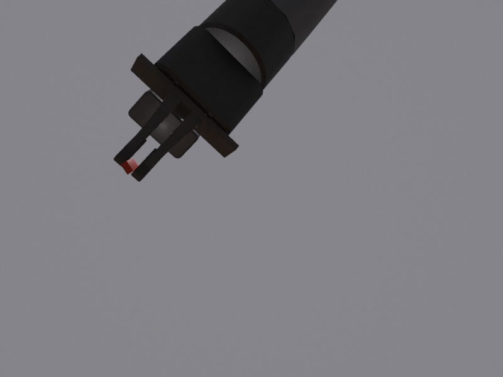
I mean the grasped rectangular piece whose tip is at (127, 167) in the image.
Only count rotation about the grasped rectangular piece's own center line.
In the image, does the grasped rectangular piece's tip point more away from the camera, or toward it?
toward
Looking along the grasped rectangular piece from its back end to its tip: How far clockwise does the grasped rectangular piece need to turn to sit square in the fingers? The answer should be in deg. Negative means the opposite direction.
14.5
